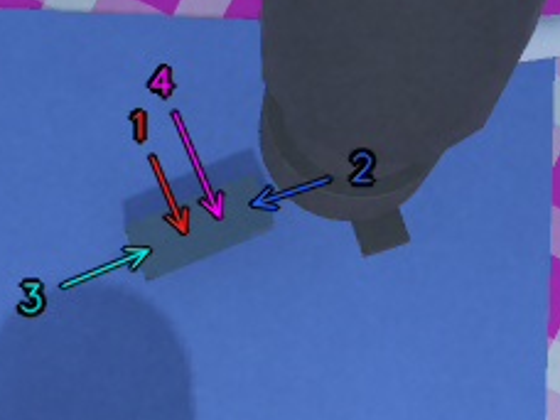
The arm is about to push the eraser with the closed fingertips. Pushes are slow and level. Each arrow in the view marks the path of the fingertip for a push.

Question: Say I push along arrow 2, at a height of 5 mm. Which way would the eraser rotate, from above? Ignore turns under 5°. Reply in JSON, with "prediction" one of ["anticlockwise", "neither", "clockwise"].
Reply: {"prediction": "neither"}

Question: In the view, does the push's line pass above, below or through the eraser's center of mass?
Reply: Through it

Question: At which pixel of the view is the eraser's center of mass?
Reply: (199, 227)

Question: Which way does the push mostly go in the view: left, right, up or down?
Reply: left

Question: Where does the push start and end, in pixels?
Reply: From (328, 179) to (254, 204)
